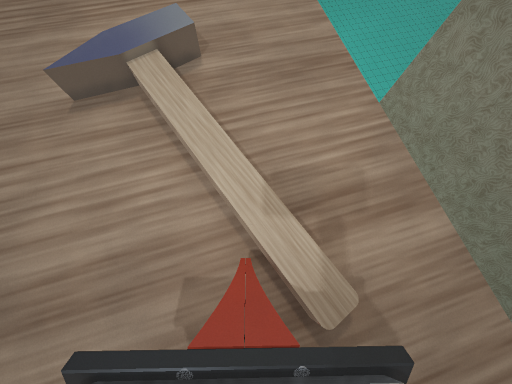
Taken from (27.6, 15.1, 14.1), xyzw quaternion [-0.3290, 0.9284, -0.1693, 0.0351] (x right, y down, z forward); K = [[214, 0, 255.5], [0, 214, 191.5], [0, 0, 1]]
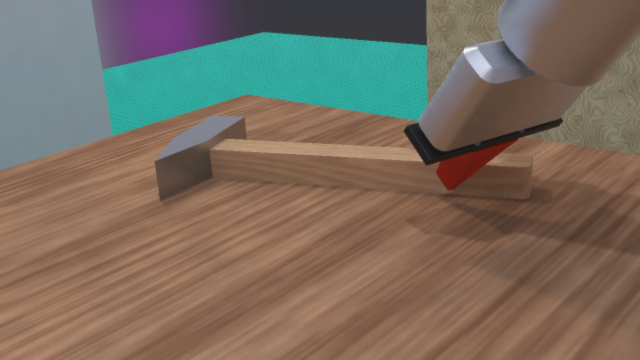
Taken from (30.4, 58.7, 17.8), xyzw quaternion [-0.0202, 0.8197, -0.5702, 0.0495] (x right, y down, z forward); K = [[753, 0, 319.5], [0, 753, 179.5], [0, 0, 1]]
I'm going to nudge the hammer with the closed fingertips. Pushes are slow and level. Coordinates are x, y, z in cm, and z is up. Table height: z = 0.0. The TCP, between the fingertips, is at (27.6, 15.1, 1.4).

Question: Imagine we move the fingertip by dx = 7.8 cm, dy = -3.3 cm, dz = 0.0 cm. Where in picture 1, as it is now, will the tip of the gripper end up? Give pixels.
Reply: (186, 150)

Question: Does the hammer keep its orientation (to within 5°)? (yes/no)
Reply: yes
